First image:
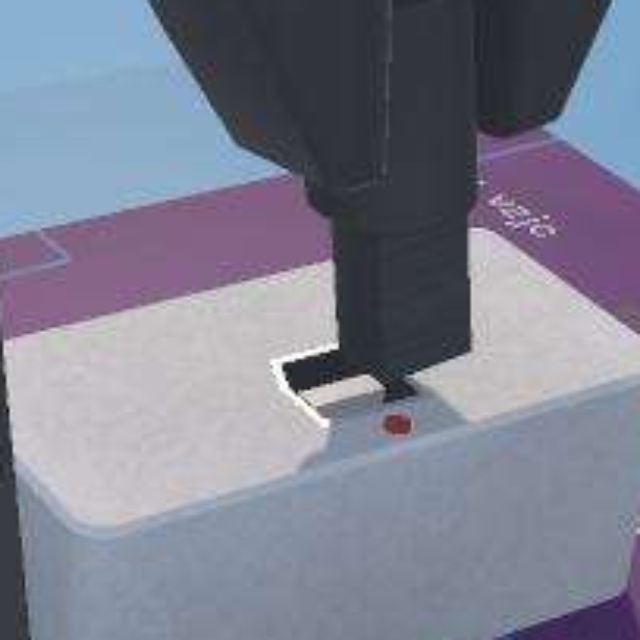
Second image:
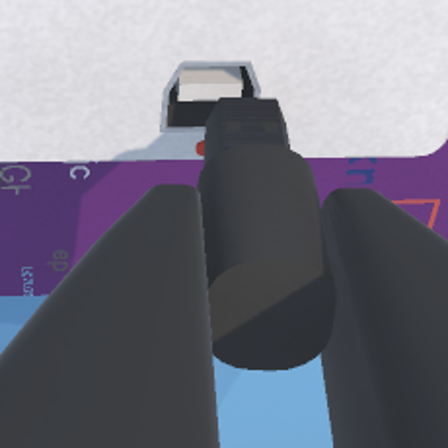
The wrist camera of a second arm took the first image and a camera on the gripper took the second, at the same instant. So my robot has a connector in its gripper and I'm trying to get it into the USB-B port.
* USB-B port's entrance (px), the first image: [342, 381]
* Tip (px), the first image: [397, 353]
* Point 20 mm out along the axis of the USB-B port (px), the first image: [374, 142]
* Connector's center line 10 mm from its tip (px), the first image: [392, 230]
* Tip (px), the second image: [245, 127]
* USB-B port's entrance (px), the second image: [211, 97]
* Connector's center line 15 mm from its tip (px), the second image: [255, 215]
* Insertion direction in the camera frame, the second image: [-0.01, -0.73, 0.68]
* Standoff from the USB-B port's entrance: 2.6 mm
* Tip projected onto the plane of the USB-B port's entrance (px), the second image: [241, 110]
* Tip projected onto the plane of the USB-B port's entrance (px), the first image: [393, 383]
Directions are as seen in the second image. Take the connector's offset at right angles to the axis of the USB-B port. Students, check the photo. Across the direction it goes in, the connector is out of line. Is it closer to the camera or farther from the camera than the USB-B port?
Farther
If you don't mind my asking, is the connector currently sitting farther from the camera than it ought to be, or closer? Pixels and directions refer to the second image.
farther
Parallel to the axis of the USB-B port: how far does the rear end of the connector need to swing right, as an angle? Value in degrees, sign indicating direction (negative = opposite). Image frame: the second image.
2
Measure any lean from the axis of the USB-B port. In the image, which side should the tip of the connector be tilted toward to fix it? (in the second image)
Left
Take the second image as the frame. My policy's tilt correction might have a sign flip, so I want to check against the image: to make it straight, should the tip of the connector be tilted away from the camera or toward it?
The tip should be tilted toward the camera.
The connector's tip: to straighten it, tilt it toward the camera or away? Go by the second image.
Toward, by 10°.
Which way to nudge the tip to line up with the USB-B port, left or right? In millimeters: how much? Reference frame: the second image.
Left, 2.8 mm
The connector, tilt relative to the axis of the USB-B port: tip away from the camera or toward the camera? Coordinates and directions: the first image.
Toward
